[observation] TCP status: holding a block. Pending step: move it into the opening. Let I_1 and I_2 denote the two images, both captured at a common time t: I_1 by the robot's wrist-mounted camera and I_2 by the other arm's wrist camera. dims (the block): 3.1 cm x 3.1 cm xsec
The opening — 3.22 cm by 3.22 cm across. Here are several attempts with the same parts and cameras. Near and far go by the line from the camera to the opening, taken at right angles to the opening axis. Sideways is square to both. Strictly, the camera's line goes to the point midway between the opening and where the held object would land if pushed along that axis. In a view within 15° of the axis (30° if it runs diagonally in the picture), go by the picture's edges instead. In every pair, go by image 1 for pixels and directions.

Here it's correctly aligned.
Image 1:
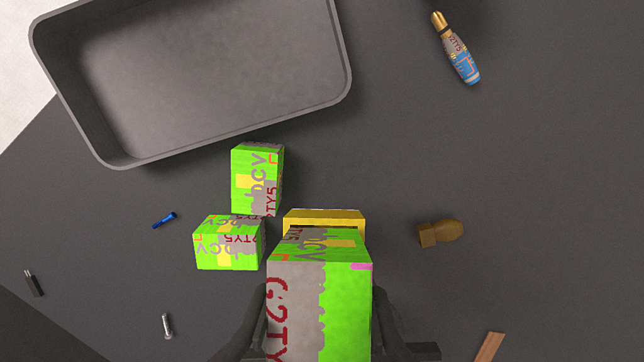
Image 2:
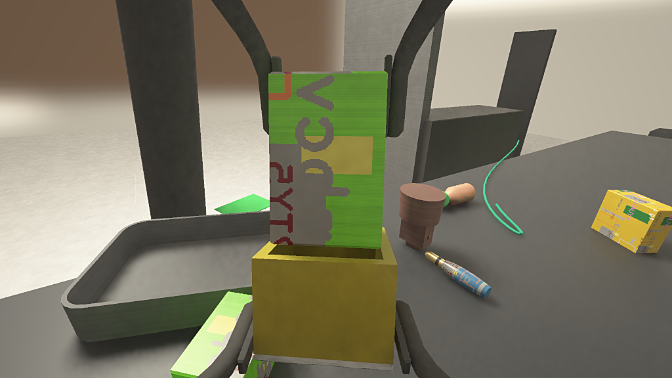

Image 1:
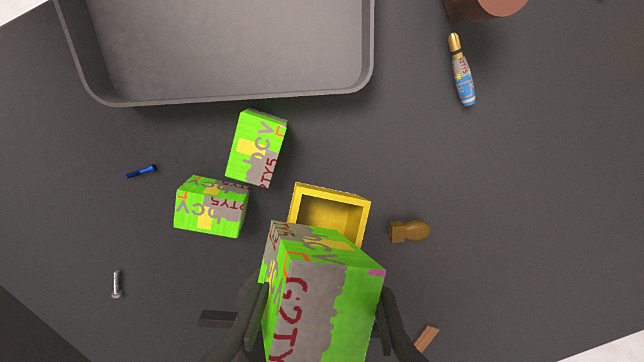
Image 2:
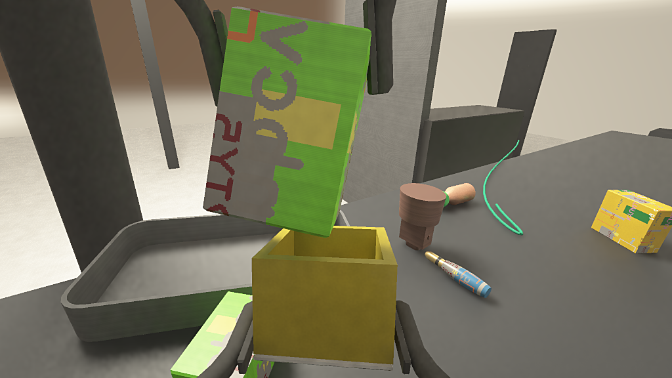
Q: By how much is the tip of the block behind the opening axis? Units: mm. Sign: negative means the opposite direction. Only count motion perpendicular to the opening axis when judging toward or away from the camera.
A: +4.5
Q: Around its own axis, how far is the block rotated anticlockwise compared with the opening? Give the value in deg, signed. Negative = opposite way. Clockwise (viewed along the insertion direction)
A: -1
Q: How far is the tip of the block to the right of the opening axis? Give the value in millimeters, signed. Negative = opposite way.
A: -16.9
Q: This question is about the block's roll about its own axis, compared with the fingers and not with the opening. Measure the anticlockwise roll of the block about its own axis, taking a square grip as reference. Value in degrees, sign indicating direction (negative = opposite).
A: -13
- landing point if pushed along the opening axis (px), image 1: [296, 249]

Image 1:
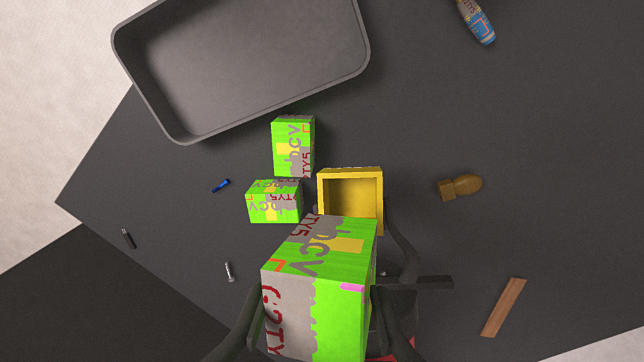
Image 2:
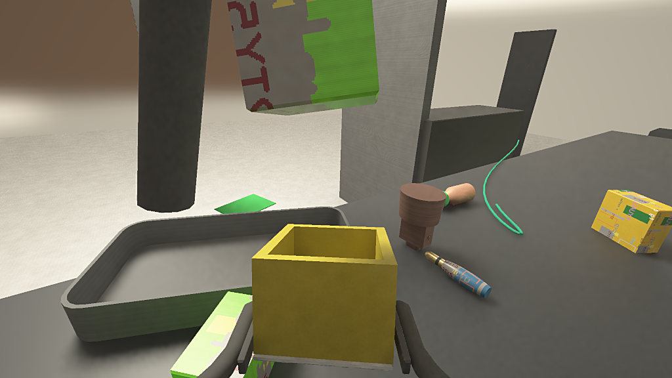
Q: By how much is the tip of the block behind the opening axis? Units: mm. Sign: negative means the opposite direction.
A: +10.2
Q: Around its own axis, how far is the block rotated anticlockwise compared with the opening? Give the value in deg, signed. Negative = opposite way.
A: -3
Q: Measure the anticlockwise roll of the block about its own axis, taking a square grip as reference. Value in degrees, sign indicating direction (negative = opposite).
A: +2
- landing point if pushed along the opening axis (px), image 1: [347, 220]

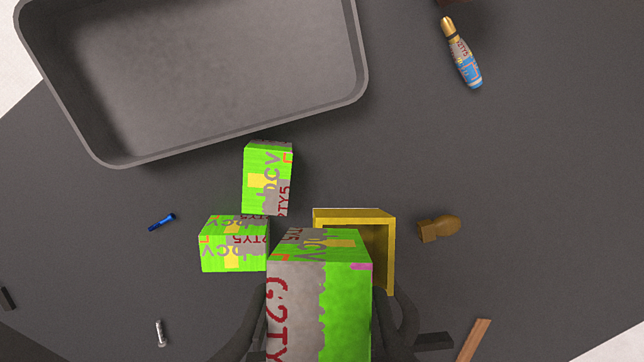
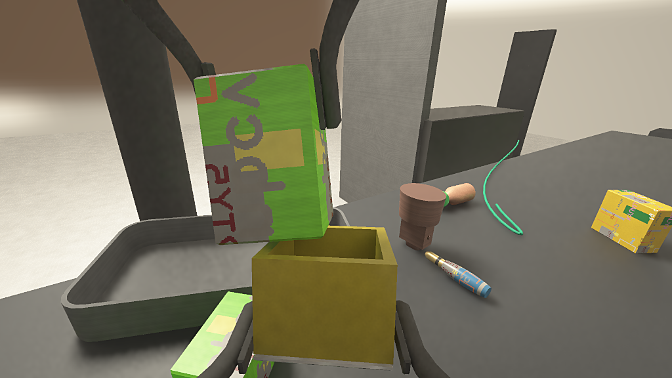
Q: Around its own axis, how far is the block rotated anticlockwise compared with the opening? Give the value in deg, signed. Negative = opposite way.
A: 0
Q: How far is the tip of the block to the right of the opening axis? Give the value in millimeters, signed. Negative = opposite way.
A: -14.7
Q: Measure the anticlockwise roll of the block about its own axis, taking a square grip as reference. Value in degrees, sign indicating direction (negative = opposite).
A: 0
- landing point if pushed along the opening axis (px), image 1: [322, 258]
